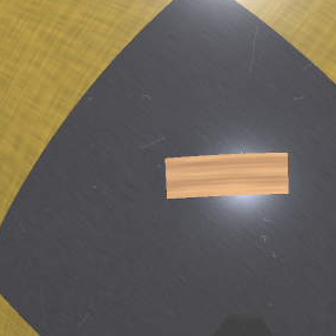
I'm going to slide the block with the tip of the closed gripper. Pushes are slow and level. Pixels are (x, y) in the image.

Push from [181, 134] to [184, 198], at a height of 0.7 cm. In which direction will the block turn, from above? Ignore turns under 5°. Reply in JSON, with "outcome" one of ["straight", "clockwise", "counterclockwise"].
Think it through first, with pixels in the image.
In the image, it goes mostly down.
The center of mass is at [226, 175].
The push's line passes left of the center of mass.
Pushing down, left of the center of mass, turns it counterclockwise.
Answer: {"outcome": "counterclockwise"}
